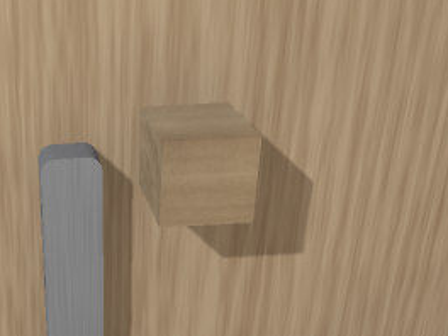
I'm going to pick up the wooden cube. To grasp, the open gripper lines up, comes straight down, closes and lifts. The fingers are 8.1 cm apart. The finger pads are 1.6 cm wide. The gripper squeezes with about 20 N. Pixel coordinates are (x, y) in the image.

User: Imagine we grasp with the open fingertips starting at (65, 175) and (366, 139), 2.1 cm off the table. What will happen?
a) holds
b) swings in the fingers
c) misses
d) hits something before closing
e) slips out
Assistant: a
